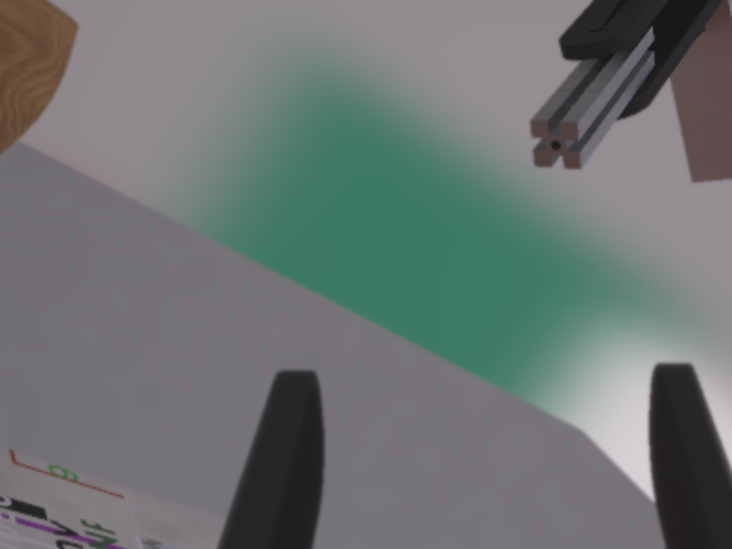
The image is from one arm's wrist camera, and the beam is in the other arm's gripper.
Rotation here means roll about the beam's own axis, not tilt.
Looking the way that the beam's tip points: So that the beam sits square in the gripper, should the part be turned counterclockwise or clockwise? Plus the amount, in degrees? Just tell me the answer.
clockwise, 10 degrees
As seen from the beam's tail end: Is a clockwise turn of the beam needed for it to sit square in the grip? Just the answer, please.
yes
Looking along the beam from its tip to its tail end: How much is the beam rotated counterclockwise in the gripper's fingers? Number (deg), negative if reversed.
-10
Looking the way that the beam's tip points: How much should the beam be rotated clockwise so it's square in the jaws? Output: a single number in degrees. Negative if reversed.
10
